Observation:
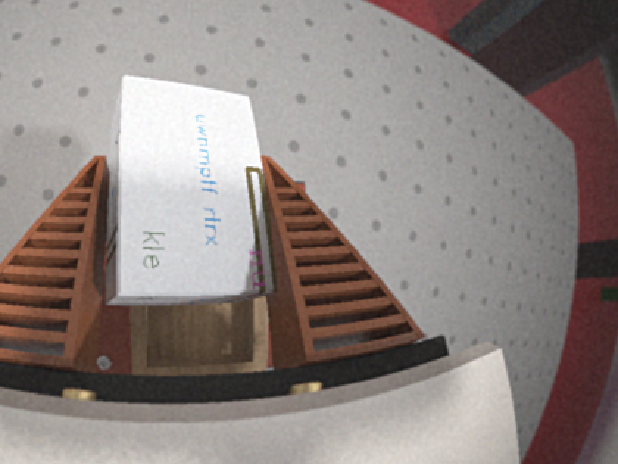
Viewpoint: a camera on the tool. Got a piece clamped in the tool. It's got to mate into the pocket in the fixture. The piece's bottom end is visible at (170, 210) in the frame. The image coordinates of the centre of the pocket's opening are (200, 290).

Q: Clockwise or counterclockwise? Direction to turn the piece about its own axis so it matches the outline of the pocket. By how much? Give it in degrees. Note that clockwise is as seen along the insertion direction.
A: counterclockwise, 1 deg

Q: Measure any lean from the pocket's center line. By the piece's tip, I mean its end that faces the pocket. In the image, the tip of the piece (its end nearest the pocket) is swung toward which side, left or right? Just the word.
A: left

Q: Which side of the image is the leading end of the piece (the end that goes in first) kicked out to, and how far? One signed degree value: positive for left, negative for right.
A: 16°

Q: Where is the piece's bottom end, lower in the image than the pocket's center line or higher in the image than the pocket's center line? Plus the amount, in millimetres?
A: higher, 25.5 mm

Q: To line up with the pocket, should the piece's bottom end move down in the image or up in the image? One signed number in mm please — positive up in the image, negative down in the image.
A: -25.5

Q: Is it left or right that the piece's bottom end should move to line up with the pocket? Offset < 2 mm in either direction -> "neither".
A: right

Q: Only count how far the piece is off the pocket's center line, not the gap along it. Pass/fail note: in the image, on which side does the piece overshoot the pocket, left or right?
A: Left

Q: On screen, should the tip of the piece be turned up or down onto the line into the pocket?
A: up

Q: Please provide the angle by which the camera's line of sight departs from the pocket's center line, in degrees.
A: 9 deg

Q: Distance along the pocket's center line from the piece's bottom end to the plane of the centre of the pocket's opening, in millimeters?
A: Unclear from nearly end-on: about 10 to 23 mm. A look from the side would settle it.

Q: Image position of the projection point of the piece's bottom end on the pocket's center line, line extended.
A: (206, 298)

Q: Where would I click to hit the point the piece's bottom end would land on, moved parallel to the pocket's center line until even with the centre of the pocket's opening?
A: (169, 216)

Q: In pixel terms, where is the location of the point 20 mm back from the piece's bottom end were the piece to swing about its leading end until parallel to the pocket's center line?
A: (171, 200)

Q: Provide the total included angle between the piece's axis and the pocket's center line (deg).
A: 22 deg
